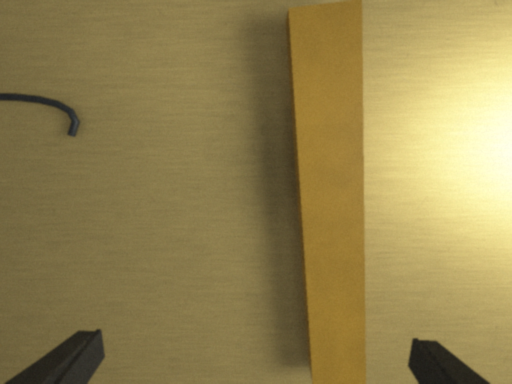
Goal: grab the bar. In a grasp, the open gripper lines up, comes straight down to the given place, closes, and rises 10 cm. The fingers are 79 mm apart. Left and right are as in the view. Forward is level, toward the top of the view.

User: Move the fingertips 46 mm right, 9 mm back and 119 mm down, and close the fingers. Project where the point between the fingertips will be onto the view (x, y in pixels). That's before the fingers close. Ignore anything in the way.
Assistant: (326, 223)

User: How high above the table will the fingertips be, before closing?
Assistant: 10 mm

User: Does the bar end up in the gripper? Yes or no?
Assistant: Yes

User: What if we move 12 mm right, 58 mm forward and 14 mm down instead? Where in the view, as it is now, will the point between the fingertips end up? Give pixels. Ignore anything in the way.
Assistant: (301, 117)

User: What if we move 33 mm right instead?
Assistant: (385, 349)

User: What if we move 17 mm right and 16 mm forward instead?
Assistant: (323, 293)

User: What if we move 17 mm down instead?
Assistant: (255, 305)

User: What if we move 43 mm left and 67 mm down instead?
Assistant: (170, 241)

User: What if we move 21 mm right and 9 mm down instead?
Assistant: (327, 324)
